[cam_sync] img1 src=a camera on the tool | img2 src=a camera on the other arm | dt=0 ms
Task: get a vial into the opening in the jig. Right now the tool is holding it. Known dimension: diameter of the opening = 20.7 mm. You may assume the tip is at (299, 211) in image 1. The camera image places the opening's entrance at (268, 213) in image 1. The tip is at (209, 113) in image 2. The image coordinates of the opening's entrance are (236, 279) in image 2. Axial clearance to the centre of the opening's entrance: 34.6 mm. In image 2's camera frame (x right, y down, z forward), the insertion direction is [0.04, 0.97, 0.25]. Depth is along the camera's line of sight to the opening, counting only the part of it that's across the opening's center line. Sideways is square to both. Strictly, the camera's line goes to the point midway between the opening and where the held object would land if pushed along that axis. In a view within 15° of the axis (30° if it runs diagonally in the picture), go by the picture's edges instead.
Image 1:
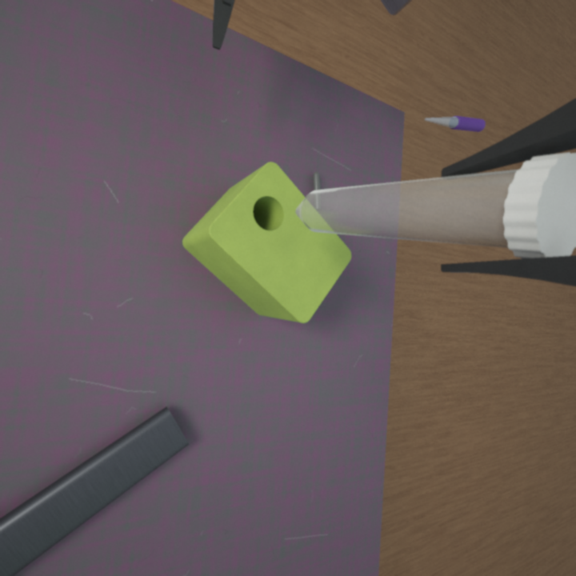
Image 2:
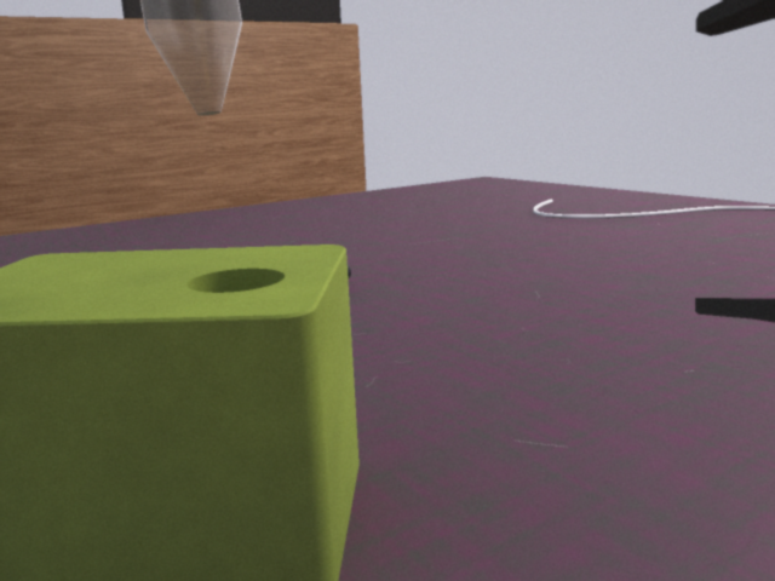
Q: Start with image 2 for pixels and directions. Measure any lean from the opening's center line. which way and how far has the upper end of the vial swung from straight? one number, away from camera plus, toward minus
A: +9°

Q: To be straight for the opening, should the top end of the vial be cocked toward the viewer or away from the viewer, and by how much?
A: Toward the viewer, 9°

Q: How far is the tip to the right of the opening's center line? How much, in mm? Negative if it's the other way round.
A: -2.0

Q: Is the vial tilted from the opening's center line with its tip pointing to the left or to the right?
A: Right

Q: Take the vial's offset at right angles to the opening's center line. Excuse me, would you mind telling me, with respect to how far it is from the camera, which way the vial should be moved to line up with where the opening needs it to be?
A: Nearer the camera

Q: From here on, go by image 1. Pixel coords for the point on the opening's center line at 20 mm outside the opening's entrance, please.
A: (285, 206)

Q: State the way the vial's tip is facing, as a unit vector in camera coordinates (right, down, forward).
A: [-0.49, -0.17, 0.86]

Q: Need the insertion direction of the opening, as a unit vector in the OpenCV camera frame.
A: [-0.50, 0.01, 0.87]

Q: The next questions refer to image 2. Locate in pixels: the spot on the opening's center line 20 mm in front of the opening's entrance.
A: (226, 185)

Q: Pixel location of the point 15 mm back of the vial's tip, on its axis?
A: (196, 39)

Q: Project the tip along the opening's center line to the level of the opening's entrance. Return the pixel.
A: (226, 275)

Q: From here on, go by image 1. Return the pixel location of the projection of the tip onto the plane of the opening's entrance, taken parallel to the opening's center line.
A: (268, 222)
